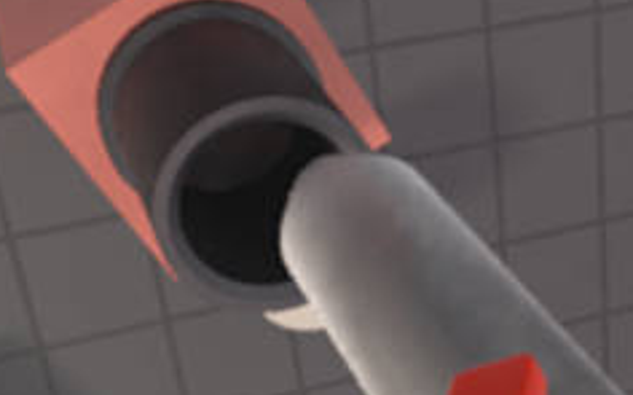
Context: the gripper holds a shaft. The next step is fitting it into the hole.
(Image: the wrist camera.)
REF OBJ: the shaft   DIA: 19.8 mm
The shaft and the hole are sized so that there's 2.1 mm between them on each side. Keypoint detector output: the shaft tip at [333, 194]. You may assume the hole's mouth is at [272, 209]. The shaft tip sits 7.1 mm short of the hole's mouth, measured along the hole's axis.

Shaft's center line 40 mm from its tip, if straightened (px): [433, 335]
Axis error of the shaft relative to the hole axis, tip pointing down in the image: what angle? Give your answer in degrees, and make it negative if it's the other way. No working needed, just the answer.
-1
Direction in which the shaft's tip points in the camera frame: [-0.43, -0.46, 0.78]
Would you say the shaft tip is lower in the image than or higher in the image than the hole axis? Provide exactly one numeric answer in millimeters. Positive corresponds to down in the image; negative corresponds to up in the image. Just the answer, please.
-3.8
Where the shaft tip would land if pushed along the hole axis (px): [319, 174]
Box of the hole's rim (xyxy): [180, 122, 360, 291]
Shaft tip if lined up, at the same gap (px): [285, 230]
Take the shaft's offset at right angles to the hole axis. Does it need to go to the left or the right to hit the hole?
left
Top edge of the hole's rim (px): [262, 123]
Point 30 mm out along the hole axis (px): [332, 308]
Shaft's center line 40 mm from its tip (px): [442, 336]
